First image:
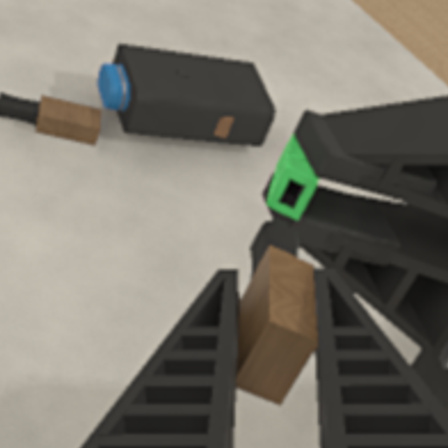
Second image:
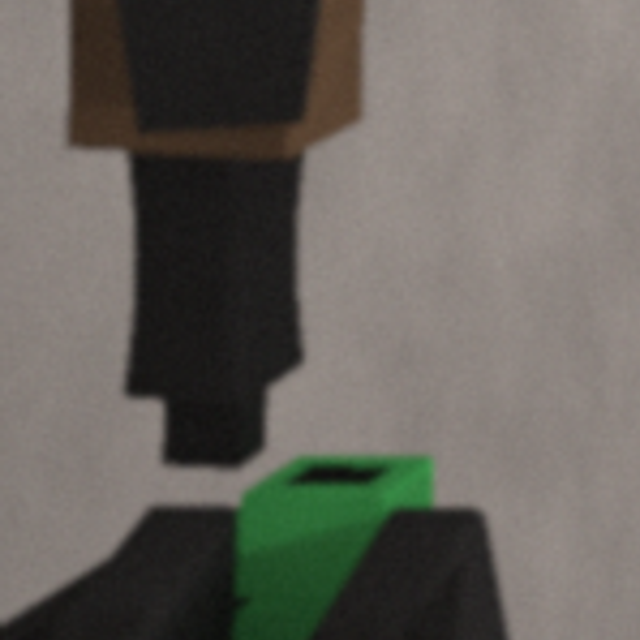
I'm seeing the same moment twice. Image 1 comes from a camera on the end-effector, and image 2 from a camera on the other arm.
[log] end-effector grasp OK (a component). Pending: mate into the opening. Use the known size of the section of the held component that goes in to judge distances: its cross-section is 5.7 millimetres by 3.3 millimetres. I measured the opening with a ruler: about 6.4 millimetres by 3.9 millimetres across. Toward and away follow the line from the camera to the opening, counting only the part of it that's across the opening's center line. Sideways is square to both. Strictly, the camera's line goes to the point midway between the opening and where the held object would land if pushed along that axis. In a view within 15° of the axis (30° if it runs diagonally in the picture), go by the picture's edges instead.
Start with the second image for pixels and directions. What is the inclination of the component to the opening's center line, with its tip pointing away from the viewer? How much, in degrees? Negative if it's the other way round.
6
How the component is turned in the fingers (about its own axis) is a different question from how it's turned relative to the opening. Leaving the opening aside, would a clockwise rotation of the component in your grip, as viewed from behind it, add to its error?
Yes
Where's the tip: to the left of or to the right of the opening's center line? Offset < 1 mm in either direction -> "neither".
Left
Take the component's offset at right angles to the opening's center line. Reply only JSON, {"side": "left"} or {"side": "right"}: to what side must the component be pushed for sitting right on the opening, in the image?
{"side": "right"}
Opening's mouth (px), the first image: [291, 193]
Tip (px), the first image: [274, 230]
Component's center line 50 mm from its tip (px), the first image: [275, 359]
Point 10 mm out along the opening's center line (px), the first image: [287, 214]
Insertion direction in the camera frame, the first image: [0.13, -0.50, 0.86]
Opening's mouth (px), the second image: [339, 474]
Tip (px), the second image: [214, 458]
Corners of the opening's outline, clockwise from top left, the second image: [281, 484], [311, 464], [396, 465], [369, 485]
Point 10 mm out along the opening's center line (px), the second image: [344, 337]
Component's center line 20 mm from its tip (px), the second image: [218, 191]
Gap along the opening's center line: 1.2 mm
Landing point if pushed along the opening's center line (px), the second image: [214, 475]
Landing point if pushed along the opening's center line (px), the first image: [275, 227]
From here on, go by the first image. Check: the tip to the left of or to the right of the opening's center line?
Left
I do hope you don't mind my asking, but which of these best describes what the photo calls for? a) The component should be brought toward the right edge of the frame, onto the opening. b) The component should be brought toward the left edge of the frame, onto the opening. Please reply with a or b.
a
